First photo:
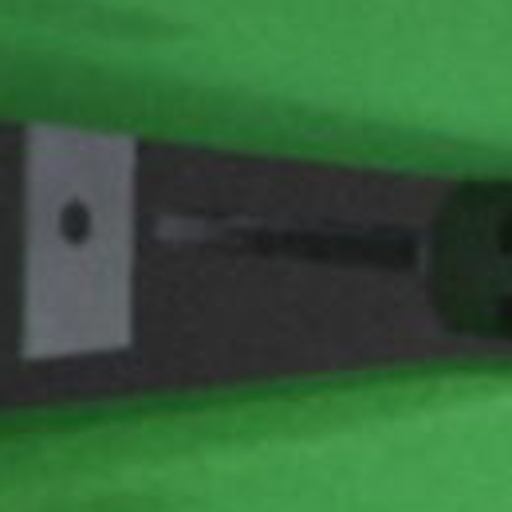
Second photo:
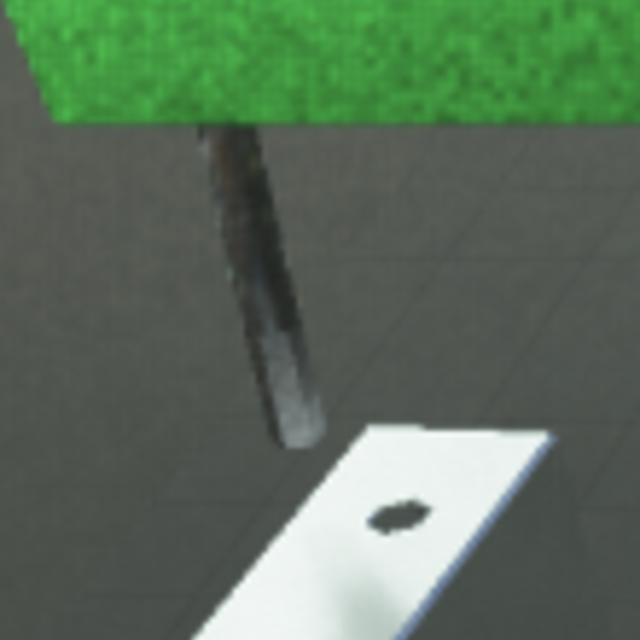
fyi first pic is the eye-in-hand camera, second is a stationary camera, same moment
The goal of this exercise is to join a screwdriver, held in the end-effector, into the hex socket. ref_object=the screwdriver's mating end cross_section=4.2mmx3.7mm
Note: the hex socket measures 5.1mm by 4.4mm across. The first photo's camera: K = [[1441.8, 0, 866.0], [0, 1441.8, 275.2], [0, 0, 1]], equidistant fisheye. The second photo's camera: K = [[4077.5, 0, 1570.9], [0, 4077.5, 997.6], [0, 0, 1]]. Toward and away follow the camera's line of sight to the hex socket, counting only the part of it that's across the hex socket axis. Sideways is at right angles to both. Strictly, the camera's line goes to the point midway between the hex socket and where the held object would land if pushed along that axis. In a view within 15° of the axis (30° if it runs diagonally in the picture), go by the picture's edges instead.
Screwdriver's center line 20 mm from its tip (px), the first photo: (317, 241)
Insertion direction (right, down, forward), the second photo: [0.08, 0.78, 0.62]
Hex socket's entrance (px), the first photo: (77, 221)
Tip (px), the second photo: (299, 438)

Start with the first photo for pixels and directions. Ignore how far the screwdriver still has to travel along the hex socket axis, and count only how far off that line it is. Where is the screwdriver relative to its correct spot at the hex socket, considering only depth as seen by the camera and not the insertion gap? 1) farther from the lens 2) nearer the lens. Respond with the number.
1

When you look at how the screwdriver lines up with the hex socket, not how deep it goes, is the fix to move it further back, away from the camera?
No
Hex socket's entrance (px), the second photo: (399, 515)

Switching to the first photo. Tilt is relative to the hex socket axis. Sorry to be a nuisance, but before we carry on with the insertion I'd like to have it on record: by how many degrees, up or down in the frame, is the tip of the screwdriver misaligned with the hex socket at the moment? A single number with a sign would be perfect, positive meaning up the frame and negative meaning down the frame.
+3°

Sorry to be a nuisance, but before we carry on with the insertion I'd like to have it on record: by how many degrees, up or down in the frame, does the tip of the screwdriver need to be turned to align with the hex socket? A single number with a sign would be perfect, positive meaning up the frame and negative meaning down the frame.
-3°

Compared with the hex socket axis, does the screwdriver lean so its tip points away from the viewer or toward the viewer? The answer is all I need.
Away

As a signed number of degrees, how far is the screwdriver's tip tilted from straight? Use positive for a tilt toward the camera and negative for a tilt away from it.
-3°

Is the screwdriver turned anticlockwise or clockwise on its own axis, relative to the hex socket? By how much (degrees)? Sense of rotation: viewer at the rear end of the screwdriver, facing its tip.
Unclear from this view: probably between 14° clockwise and 14° anticlockwise. A closer look or another angle would help.
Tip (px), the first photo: (166, 225)
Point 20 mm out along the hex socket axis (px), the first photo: (228, 227)
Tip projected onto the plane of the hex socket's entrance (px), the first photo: (120, 223)
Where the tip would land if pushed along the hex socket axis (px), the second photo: (322, 510)
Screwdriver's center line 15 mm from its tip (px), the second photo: (257, 261)
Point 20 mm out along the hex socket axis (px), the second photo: (329, 288)
